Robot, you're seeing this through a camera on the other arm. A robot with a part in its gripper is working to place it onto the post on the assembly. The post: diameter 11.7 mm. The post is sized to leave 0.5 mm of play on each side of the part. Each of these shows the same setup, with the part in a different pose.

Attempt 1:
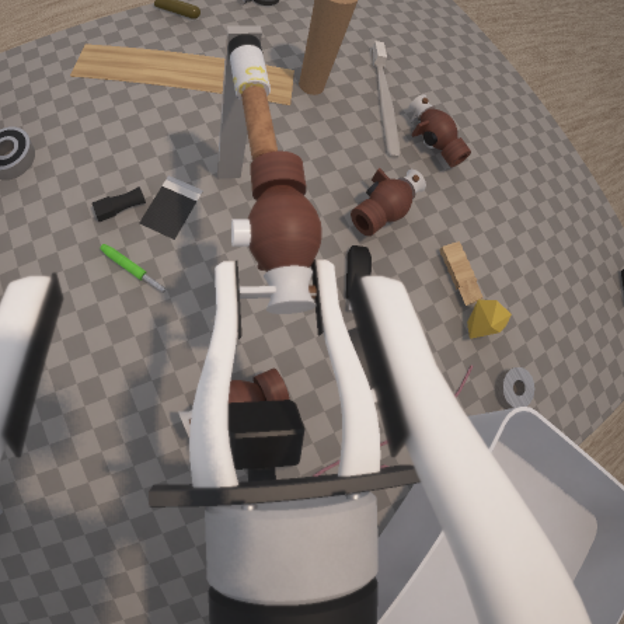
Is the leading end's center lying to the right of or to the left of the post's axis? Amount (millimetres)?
4.0 mm right

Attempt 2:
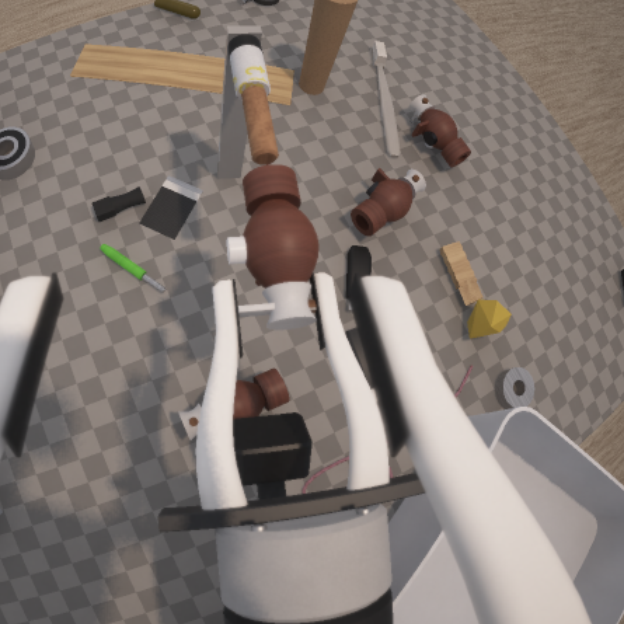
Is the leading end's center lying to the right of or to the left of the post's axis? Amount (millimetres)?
0.0 mm

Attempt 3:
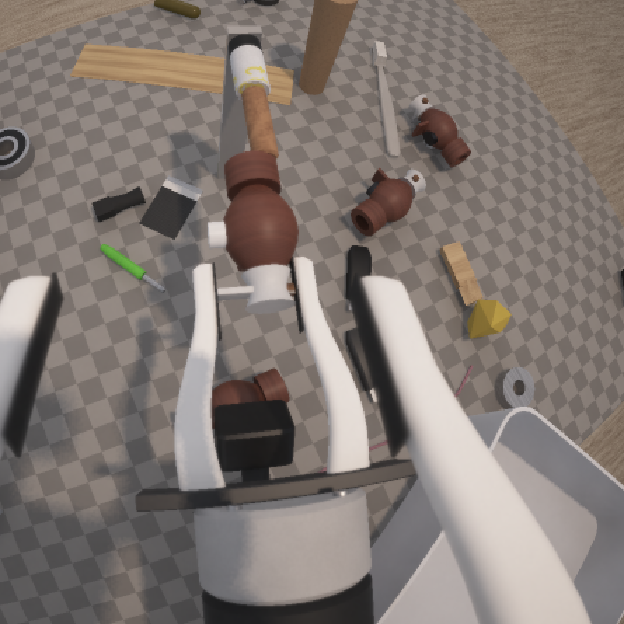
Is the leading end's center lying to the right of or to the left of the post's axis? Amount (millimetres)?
6.9 mm left

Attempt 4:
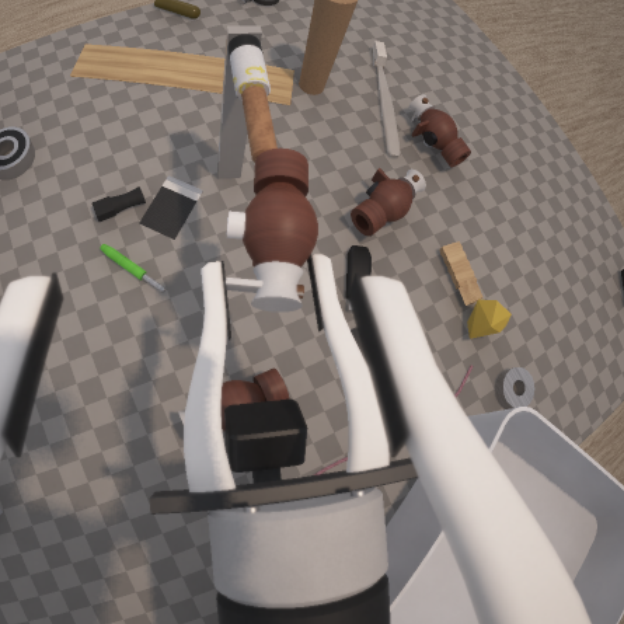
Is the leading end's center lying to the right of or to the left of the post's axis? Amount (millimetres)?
6.3 mm right
